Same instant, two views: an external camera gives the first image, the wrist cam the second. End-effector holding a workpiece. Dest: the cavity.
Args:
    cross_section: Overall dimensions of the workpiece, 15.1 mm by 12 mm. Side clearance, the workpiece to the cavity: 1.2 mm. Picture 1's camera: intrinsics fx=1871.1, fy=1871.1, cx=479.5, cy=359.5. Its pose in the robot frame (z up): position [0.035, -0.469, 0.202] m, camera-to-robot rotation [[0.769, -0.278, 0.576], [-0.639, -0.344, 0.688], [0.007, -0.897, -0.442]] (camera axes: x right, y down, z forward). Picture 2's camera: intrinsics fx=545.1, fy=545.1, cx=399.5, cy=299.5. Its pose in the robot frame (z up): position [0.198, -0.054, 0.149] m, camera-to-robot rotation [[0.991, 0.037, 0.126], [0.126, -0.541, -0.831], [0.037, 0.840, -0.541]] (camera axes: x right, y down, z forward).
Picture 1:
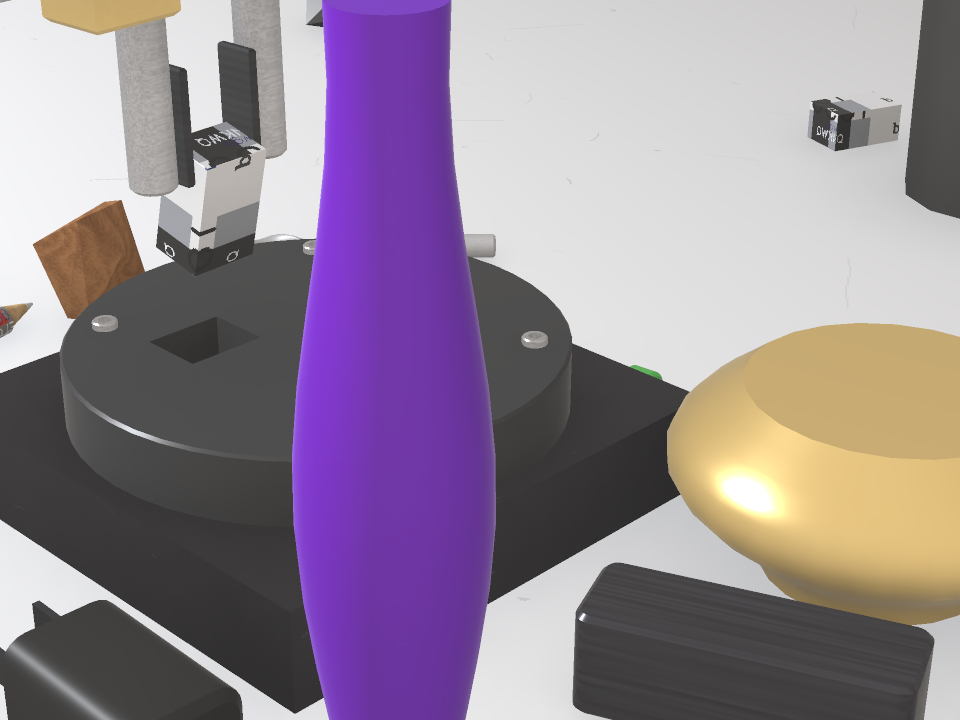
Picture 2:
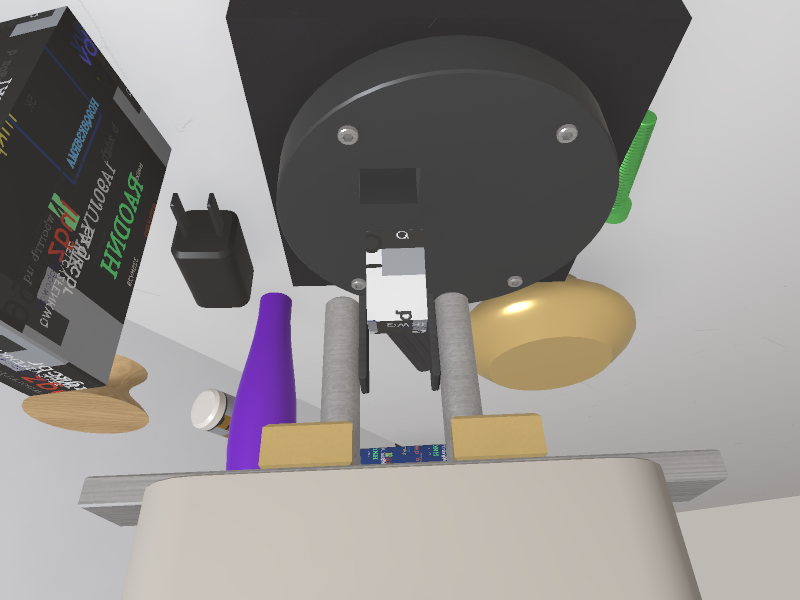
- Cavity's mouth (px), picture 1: (205, 339)
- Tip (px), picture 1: (204, 251)
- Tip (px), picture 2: (394, 239)
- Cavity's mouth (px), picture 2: (389, 186)
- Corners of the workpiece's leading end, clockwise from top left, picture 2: (365, 230), (423, 228), (421, 247), (368, 249)
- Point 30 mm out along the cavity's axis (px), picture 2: (392, 270)
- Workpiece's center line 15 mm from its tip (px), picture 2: (396, 291)
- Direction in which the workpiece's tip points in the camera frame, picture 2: [-0.03, -0.95, 0.32]
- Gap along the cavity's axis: 19.4 mm
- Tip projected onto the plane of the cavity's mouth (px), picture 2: (392, 187)
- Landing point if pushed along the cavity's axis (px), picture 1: (210, 338)
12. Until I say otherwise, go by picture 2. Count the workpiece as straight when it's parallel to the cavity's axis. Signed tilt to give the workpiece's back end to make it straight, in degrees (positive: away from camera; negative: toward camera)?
-14.0°
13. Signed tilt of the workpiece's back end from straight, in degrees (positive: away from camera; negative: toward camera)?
+14.0°
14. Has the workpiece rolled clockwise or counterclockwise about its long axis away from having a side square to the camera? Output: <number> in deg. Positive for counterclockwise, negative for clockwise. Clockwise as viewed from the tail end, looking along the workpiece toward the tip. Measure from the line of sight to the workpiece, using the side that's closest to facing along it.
+0.2
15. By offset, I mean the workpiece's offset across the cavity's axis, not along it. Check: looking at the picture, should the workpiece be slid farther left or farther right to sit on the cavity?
Farther left
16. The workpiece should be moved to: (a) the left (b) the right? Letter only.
a
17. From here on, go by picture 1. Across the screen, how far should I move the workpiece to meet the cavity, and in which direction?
1.0 mm to the left
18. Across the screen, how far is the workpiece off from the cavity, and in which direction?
1.0 mm to the right
